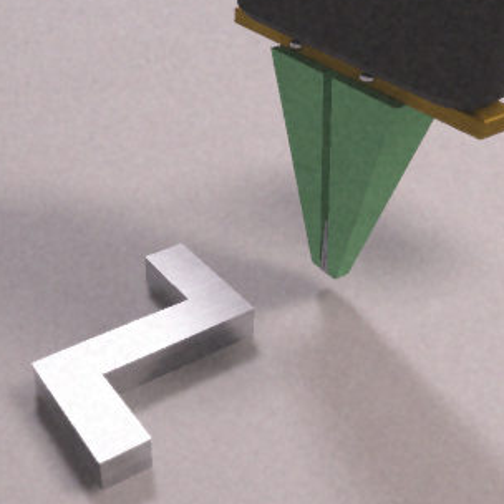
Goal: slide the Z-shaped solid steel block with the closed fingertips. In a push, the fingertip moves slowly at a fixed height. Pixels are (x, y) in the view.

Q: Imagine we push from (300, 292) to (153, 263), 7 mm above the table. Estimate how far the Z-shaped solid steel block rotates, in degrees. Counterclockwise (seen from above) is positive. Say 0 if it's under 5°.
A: 18
